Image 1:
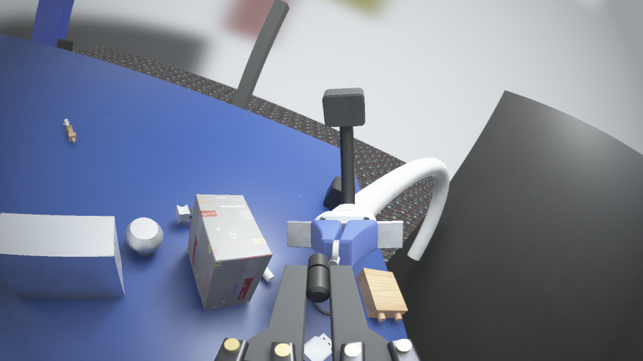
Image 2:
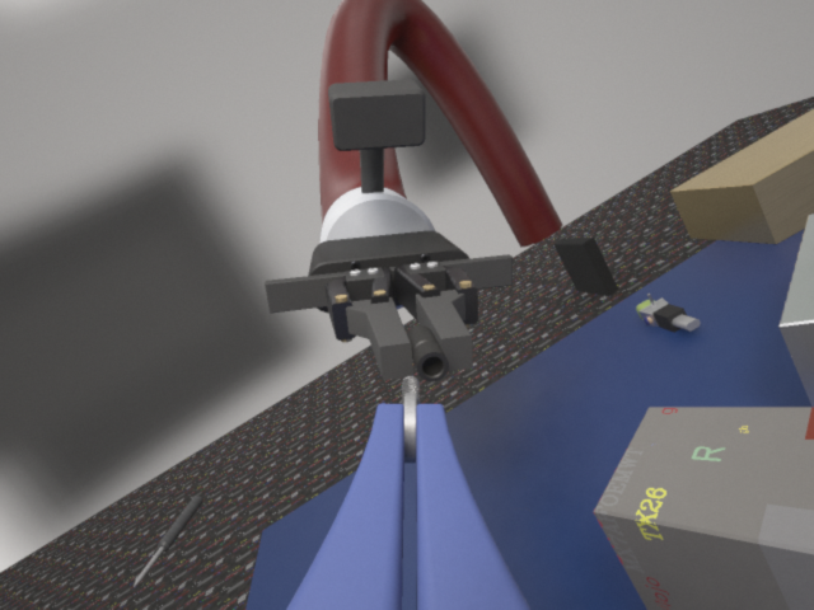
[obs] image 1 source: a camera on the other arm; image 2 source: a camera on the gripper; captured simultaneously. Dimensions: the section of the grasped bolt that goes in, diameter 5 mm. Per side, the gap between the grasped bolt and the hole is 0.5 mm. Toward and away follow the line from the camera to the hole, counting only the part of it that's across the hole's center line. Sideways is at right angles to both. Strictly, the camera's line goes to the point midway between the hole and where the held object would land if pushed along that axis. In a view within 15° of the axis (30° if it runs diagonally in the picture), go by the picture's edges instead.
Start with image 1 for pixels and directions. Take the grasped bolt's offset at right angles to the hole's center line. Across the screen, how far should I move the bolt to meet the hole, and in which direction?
6.8 mm to the left

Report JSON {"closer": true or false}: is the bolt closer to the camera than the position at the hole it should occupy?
{"closer": false}

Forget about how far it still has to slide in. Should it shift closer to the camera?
Yes

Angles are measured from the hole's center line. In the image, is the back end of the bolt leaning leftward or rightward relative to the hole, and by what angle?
Rightward, 9°

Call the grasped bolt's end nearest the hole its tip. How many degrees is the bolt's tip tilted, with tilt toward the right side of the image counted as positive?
-9°

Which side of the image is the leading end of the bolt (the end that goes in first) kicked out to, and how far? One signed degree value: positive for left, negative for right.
9°

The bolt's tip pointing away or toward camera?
toward

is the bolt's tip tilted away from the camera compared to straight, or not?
no
